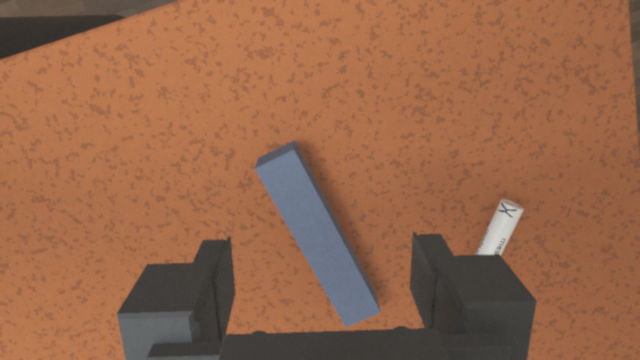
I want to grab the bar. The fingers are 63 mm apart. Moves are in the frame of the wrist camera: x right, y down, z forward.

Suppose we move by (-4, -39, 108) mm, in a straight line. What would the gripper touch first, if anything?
Nothing

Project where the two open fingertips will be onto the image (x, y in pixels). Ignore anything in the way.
(261, 165) and (369, 162)

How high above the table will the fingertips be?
47 mm
